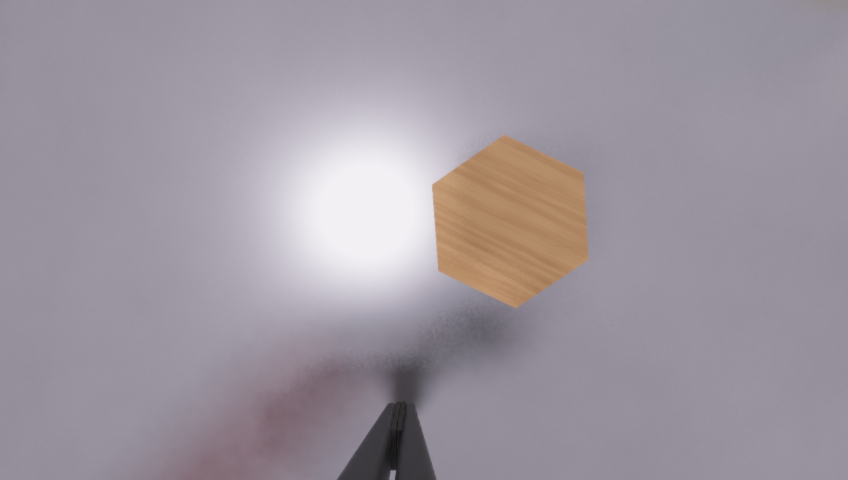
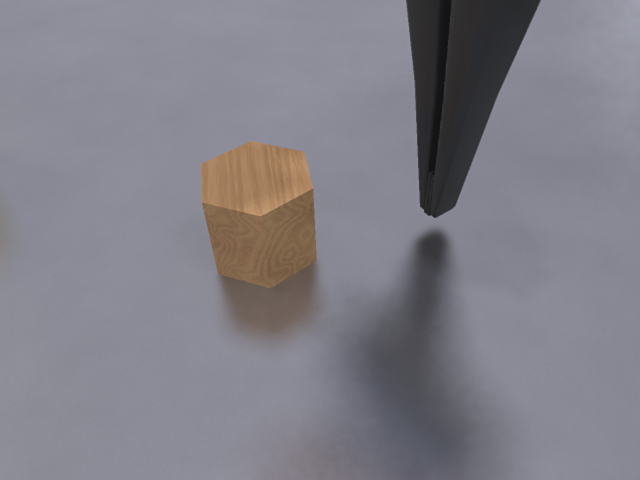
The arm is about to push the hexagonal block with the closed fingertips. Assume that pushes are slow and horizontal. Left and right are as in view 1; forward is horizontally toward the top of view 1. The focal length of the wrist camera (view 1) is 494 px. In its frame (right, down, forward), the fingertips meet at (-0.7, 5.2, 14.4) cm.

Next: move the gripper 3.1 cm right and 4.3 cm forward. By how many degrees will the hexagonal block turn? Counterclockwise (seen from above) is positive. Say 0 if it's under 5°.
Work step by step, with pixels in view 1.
The push goes from (401, 419) to (509, 271).
In view 1, it goes mostly up.
The center of mass is at (500, 220). Projected to the push's height, it's at (496, 219).
The push's line passes right of the center of mass.
Pushing up, right of the center of mass, turns it counterclockwise.
Answer: 26
